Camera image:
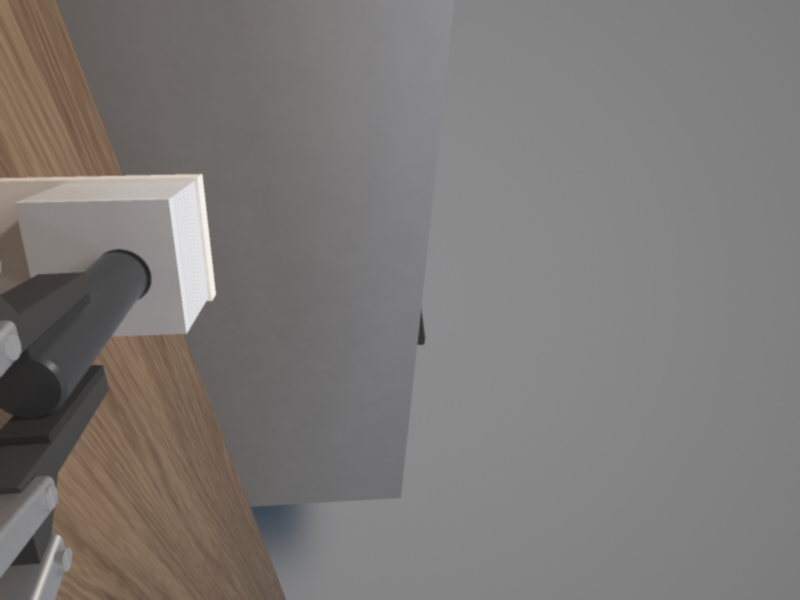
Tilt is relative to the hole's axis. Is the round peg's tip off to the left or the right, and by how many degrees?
The left, 2°
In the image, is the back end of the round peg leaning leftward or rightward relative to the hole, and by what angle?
Rightward, 2°
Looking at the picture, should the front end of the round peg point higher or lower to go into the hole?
lower
